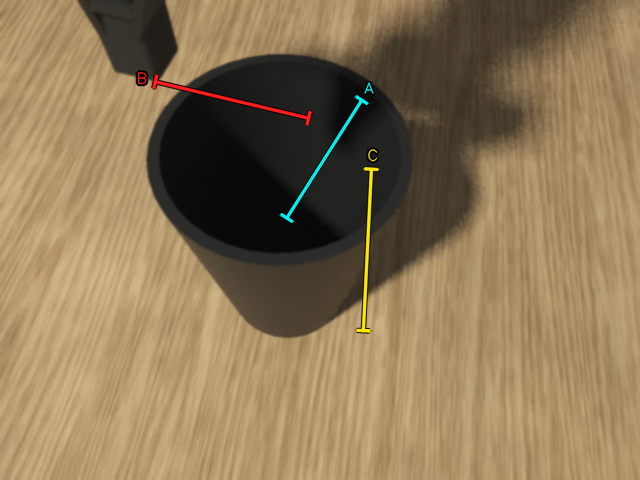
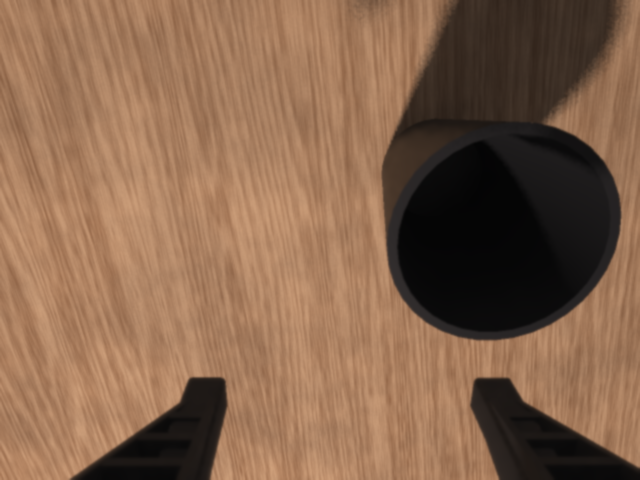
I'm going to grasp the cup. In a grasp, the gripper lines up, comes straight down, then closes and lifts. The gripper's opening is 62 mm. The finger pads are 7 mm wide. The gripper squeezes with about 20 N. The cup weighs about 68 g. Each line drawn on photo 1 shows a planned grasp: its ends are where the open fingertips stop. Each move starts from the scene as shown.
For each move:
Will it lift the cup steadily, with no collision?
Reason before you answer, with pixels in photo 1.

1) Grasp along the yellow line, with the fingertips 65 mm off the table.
Open fingertips: [363, 330] and [371, 169]
Way in: a finger hits the cup at [371, 93].
Answer: No

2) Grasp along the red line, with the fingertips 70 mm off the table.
Open fingertips: [155, 81] and [308, 118]
Way in: a finger hits the cup at [333, 71].
Answer: No
